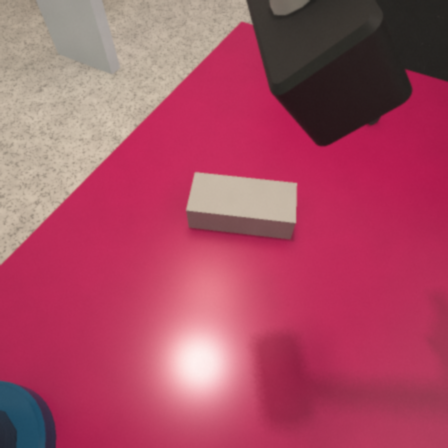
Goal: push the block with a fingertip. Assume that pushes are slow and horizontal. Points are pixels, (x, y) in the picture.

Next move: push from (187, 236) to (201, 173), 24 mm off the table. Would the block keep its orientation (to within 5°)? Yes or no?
No
